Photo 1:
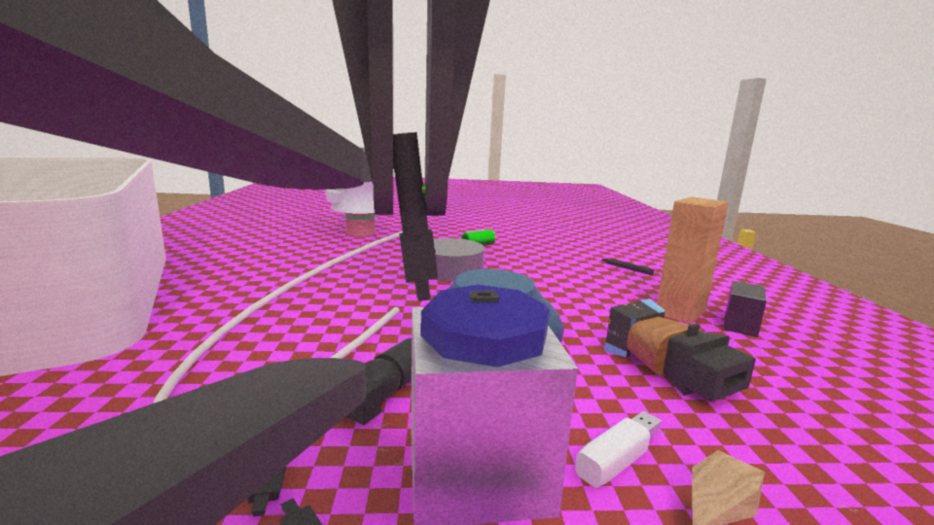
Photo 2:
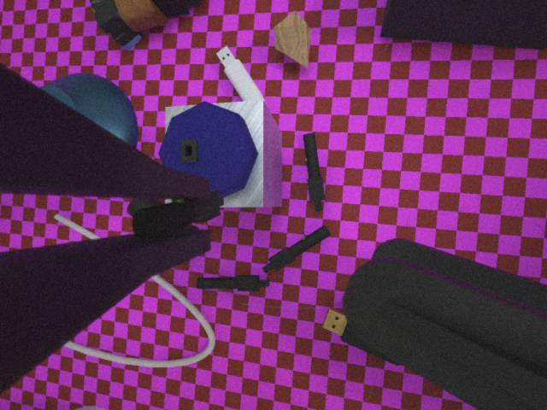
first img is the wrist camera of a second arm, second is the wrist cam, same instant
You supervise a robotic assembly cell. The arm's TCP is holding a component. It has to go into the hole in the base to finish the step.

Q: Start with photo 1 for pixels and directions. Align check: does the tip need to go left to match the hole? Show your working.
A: Tip at [424, 299], hole at [484, 294]
Gap along the axis ≈ 4.9 mm
Pushed straight in, it lands at [423, 314]
Its miss has a component of 59.1 px left
Scale that way ≈ 3.18 px/mm
Offset = 59.1 / 3.18 = 18.6 mm
=> no
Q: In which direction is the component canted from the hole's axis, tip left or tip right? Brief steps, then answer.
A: Tip at [424, 299]
30 mm back along its center line: [411, 198]
If it were straight, that would be at [425, 197]
The difference has a component of 14.2 px left
At about 3.68 px/mm, that's 14.2 / 3.68 = 3.9 mm
Its tail end leans asin(3.9 / 30) = 7° that way, so its tip points right
=> right
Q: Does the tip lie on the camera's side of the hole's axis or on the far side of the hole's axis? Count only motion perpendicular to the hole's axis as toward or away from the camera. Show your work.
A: Photo 1: tip at [424, 299], hole at [484, 294]
Photo 2: tip at [221, 200], hole at [188, 150]
Let g be the gap along the axis, d the offset away from photo 1's camera, and s the offset to the right in photo 1
s ≈ -18.6 mm
In photo 1 it looks -2.5 mm out along the axis: 0.93 g + 0.36 d + 0.02 s = -2.5
In photo 2 it looks -17.4 mm out along the axis: 0.49 g + 0.84 d + 0.23 s = -17.4
Solving: g = 4.9 mm, d = -18.5 mm
=> camera's side
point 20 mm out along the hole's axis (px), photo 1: [487, 236]
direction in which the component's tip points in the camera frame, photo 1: [0.08, 0.95, 0.32]
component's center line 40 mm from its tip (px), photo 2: [162, 219]
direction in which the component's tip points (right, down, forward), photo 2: [0.17, -0.13, 0.98]
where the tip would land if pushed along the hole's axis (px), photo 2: [225, 200]
